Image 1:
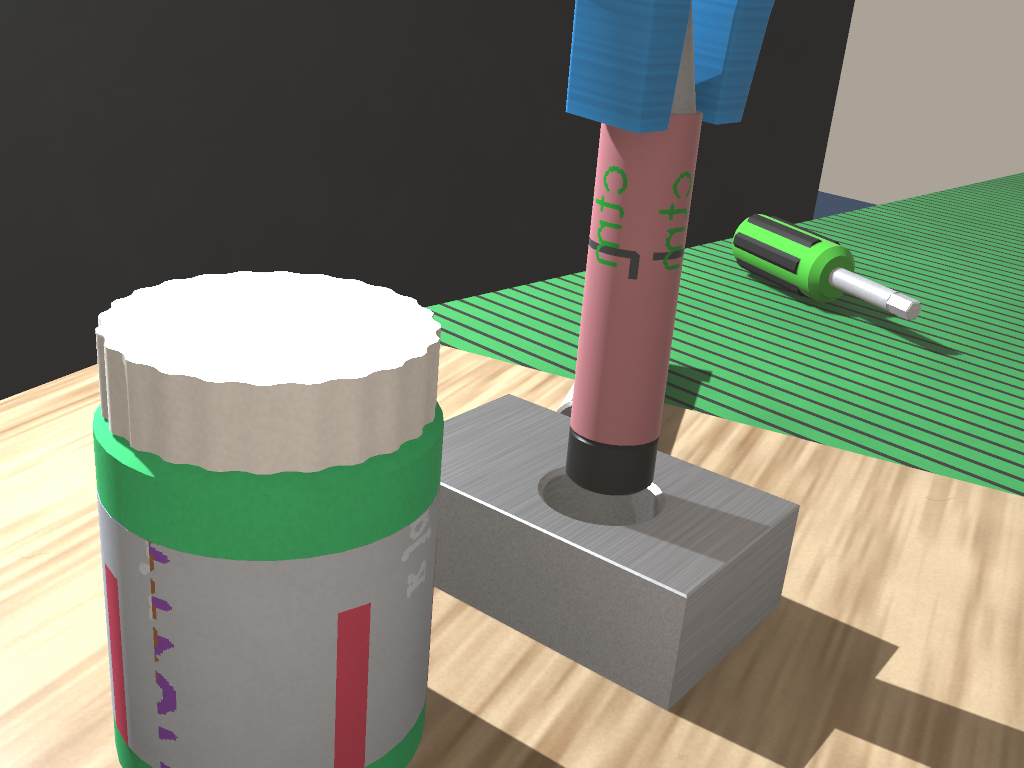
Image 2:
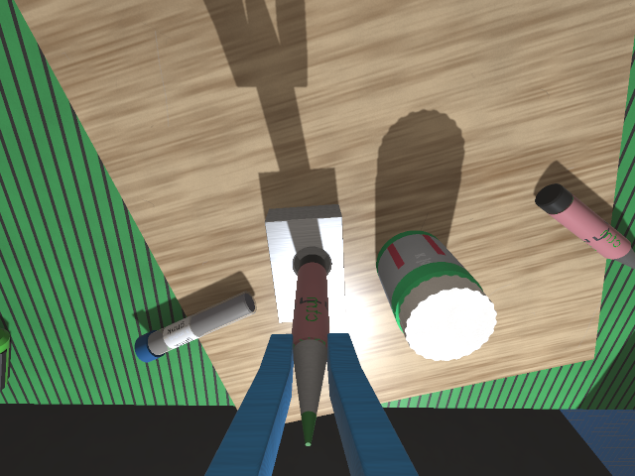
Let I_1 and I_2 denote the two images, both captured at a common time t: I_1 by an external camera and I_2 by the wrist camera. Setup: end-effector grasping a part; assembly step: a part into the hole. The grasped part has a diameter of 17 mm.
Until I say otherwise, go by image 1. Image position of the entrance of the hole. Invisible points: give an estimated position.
(601, 493)
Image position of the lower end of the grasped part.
(608, 478)
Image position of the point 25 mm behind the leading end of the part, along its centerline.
(623, 356)
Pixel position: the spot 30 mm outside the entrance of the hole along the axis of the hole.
(619, 350)
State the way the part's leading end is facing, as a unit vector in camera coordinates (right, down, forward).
[-0.08, 0.94, 0.34]
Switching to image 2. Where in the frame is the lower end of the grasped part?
(312, 265)
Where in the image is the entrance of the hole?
(312, 264)
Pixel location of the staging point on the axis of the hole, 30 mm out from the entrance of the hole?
(312, 291)
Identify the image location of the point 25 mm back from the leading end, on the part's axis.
(311, 289)
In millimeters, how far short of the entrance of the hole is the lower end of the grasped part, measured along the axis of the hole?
4 mm
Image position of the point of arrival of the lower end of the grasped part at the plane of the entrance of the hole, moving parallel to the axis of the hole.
(312, 262)
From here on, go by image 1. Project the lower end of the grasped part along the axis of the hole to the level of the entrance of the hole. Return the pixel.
(606, 496)
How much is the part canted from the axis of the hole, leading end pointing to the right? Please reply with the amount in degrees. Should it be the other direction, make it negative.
+1
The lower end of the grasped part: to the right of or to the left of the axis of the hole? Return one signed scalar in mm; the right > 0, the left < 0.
+1
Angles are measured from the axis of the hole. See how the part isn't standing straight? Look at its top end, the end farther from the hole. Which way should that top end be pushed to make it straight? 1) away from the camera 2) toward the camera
2
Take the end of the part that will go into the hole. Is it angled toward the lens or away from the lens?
Toward the lens
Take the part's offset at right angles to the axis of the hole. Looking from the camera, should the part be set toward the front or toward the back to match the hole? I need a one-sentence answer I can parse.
It should be set toward the back.
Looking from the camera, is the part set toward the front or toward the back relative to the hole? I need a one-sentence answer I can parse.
It is set toward the front.
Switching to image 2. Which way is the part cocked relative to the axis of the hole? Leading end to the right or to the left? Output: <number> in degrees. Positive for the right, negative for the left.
+1
